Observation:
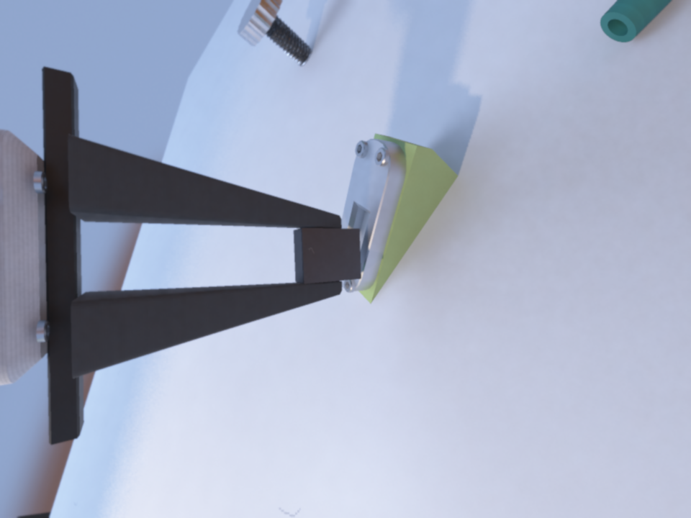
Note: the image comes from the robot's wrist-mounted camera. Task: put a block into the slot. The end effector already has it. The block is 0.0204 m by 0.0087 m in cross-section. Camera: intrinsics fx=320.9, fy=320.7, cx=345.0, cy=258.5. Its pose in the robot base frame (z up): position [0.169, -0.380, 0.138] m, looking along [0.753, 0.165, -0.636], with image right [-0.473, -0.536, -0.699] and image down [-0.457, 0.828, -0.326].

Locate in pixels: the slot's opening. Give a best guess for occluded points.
(355, 233)
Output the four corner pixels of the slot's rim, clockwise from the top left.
(354, 206), (367, 214), (355, 261), (344, 251)
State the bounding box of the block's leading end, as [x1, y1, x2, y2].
[349, 228, 361, 278]
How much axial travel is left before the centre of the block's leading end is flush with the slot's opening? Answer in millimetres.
4 mm
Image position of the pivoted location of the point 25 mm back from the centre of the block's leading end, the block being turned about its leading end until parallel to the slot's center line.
(299, 255)
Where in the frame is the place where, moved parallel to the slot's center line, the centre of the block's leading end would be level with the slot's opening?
(363, 253)
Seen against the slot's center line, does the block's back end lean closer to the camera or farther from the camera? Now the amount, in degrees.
Farther, 2 degrees
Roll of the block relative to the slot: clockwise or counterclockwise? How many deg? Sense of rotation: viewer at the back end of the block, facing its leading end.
Counterclockwise, 27 degrees
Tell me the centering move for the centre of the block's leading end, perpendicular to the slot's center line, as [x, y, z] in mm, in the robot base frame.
[9.2, -4.7, 2.0]
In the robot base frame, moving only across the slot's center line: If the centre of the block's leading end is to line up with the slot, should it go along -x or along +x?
+x
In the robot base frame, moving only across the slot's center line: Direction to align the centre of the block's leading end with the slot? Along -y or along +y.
-y
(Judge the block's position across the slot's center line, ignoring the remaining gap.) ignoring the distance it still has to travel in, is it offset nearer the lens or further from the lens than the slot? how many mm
nearer the lens, 6 mm
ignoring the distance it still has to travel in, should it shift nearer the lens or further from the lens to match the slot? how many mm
further from the lens, 6 mm
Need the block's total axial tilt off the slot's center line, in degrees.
2 degrees
